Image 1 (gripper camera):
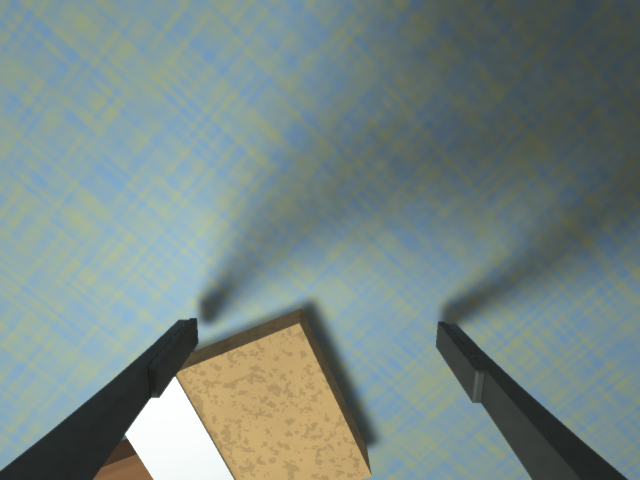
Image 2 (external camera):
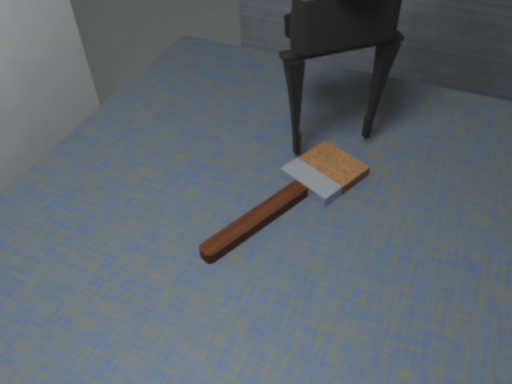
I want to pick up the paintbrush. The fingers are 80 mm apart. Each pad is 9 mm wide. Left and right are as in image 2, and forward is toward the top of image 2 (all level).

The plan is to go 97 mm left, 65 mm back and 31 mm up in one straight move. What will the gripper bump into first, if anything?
Nothing
